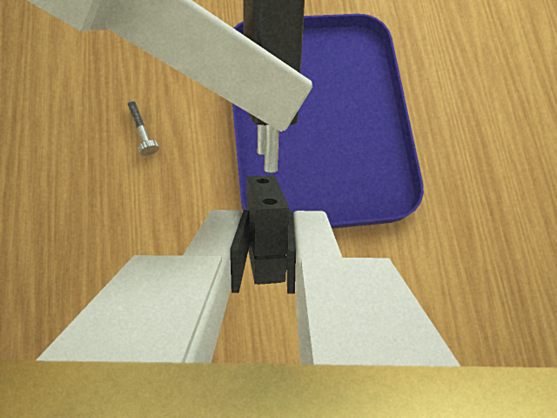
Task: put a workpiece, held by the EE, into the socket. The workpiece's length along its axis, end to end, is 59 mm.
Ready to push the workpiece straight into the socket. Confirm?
Yes. It's lined up and straight, so guide it straight in.
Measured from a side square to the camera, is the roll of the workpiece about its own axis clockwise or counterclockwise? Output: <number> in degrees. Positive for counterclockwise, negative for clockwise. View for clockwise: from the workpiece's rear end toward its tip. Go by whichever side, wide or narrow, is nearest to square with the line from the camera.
+8.6
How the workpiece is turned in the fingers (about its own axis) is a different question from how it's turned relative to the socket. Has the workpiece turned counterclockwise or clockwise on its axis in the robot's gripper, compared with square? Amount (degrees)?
0.0°
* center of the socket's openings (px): (266, 190)
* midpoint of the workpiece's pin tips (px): (266, 162)
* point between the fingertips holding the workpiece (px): (277, 89)
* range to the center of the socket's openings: 13.7 cm
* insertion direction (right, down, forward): [-0.04, 0.90, 0.43]
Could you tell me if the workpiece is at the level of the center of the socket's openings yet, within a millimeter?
no
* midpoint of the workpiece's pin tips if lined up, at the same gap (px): (266, 162)
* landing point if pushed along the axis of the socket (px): (266, 190)
